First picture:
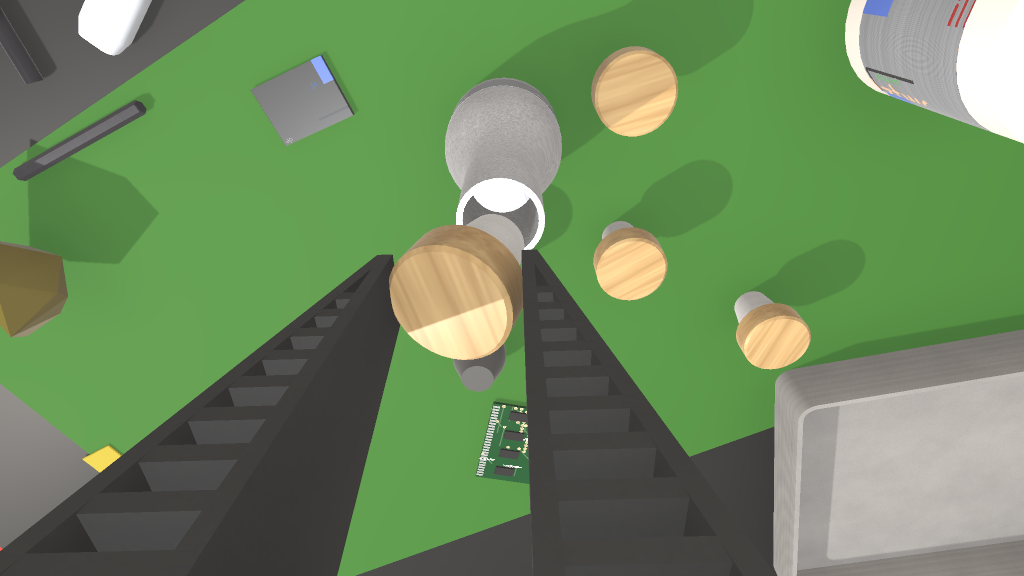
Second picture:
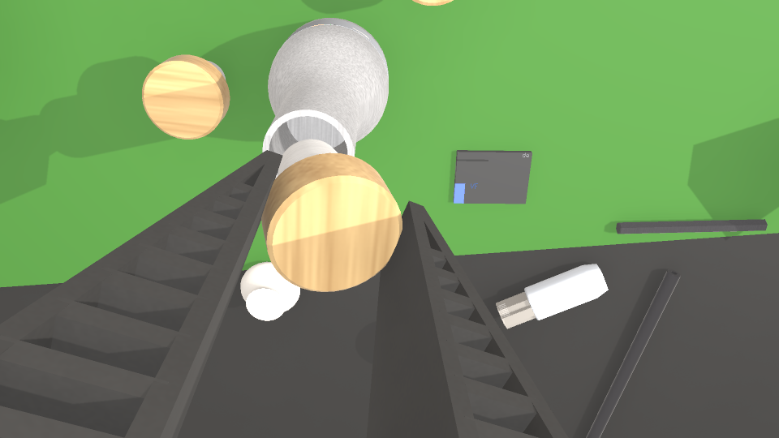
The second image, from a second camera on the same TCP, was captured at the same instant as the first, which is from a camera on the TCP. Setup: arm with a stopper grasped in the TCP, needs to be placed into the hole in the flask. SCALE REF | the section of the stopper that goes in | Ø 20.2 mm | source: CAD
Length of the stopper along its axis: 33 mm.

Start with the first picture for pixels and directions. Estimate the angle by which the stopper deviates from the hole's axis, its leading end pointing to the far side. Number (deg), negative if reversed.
-2.1

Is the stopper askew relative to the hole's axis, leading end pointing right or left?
right

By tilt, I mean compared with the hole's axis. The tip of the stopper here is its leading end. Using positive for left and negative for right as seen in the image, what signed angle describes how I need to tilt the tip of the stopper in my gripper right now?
16.7°

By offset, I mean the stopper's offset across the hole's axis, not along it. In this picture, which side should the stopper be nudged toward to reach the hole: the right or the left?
It should be nudged toward the right.

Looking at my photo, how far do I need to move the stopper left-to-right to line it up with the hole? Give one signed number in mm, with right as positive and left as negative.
+1 mm

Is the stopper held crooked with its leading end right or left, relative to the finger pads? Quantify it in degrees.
right, 16.8°
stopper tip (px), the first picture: (495, 241)
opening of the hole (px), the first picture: (500, 221)
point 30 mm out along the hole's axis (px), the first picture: (498, 273)
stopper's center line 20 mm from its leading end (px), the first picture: (468, 278)
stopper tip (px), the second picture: (309, 167)
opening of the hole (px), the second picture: (308, 154)
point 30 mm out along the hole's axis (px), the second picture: (293, 202)
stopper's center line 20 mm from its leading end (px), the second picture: (325, 208)
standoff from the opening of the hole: 11 mm
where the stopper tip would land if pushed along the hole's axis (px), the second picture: (313, 152)
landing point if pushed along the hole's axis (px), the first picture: (496, 224)
